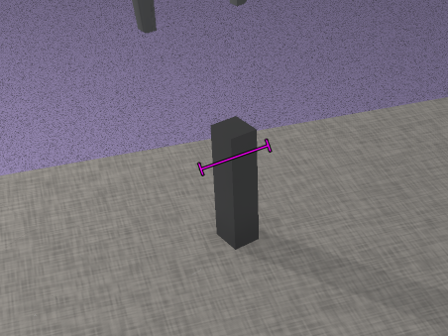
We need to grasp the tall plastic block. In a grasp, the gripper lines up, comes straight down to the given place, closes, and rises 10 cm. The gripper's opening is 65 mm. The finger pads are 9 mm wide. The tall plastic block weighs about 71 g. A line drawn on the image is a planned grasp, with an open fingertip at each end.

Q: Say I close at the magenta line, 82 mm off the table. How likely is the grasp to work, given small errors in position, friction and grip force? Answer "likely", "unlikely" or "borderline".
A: likely
